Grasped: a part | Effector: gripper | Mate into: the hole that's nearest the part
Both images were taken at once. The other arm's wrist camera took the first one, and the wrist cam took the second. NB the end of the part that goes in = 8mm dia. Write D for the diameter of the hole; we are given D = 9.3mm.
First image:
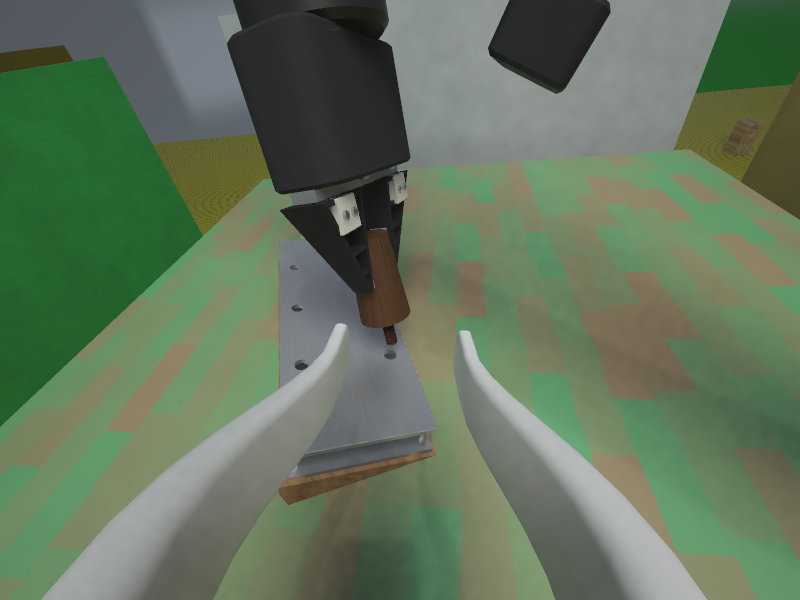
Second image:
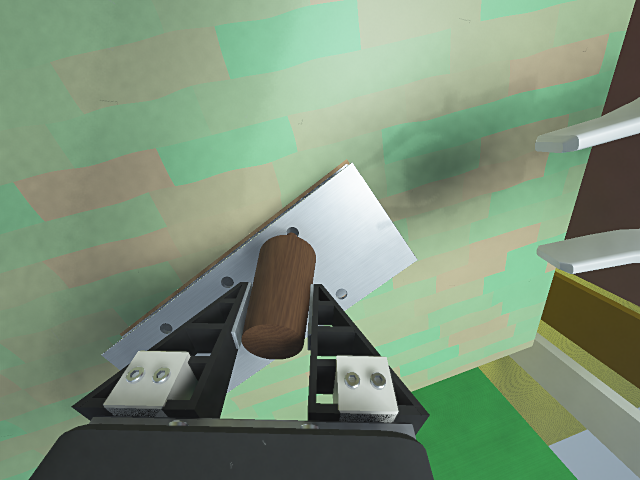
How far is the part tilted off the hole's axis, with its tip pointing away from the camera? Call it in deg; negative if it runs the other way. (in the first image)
-10

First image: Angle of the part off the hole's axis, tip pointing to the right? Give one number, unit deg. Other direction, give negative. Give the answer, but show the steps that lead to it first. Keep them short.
Tip at (392, 342)
50 mm back along its center line: (376, 276)
If it were straight, that would be at (401, 283)
The difference has a component of 26.2 px to the left
At about 1.61 px/mm, that's 26.2 / 1.61 = 16.3 mm
Its tail end leans asin(16.3 / 50) = 19° that way, so its tip points to the right
Final answer: 19

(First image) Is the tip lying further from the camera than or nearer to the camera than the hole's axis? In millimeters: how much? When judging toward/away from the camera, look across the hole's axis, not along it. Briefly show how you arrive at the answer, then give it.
The first image: tip at (392, 342), hole at (390, 354)
The second image: tip at (291, 237), hole at (292, 233)
Let g be the gap along the axis, d the offset away from the first image's camera, and s the offset to the right in the first image
s ≈ 0.0 mm
In the first image it looks 8.5 mm out along the axis: 0.7 g + 0.71 d = 8.5
In the second image it looks -0.2 mm across the axis (right is positive): -0.88 d - 0.47 s = -0.2
Solving: g = 11.9 mm, d = 0.2 mm
Final answer: 0.2 mm further

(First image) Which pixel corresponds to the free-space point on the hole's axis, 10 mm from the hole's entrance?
(391, 344)

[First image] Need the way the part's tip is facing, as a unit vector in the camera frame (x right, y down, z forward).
[0.19, 0.89, 0.42]

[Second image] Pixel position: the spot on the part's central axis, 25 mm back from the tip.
(287, 261)

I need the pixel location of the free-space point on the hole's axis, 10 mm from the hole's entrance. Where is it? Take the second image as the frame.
(291, 236)

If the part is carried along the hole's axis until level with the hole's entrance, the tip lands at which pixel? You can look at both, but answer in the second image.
(292, 233)

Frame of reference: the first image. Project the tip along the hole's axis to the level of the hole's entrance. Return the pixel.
(390, 354)
